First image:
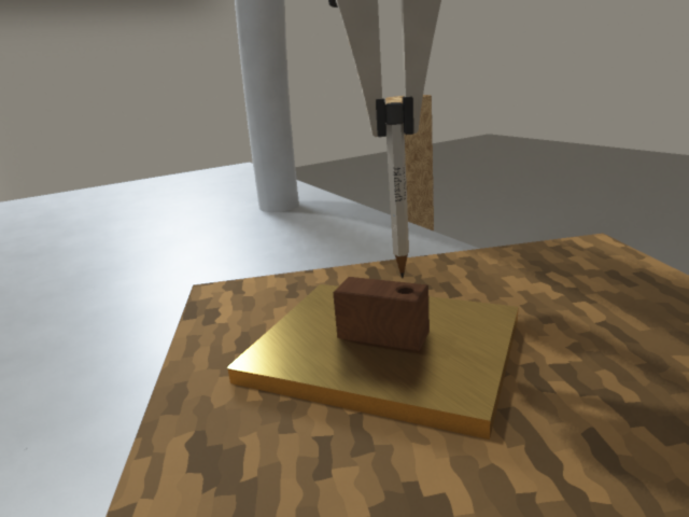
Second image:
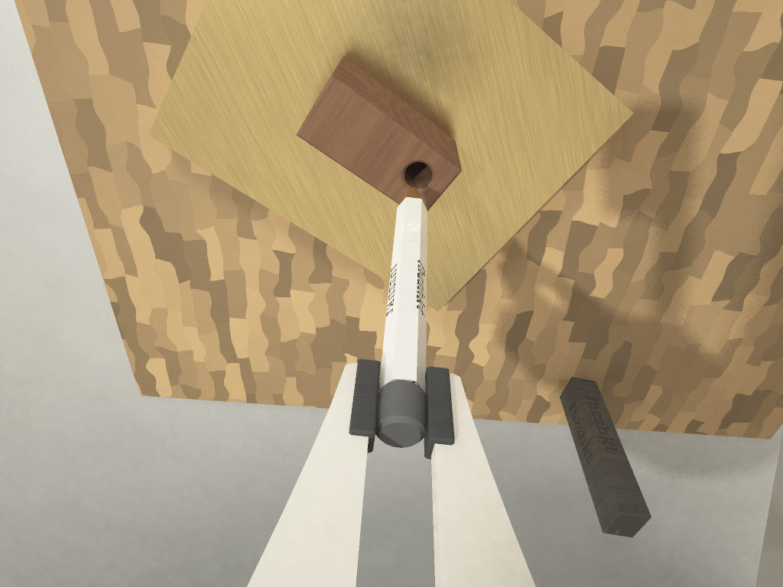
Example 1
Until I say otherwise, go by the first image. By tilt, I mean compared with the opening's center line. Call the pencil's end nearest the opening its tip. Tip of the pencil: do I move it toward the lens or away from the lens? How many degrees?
Toward the lens, 4°
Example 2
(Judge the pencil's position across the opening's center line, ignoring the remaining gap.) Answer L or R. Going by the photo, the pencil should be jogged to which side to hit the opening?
R
